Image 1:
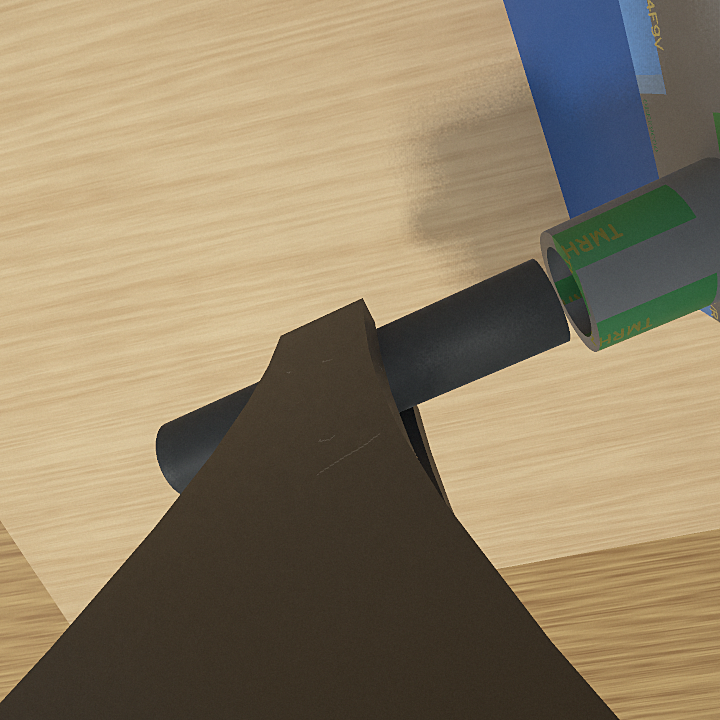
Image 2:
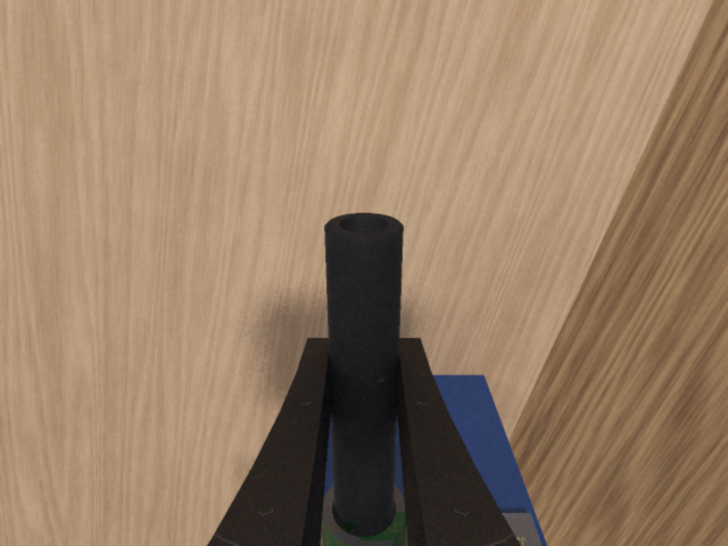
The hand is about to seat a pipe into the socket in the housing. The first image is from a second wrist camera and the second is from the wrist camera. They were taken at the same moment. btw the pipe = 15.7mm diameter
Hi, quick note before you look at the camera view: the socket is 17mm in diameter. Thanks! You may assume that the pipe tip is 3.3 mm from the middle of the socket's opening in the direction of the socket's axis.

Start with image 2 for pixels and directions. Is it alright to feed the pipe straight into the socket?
Yes. It's lined up and straight, so push it straight in.

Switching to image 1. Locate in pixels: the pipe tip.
(549, 300)

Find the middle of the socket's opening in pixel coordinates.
(568, 292)

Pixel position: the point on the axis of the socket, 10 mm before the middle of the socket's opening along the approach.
(513, 315)

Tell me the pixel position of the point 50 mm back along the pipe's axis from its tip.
(296, 410)

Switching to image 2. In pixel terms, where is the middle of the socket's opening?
(364, 507)

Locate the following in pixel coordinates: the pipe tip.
(364, 499)

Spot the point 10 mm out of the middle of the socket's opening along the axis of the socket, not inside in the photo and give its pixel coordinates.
(364, 480)

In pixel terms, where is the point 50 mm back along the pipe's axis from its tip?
(364, 336)

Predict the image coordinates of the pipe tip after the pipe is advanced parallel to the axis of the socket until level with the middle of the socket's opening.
(364, 507)

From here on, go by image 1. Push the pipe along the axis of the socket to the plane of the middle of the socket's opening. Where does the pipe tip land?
(568, 292)
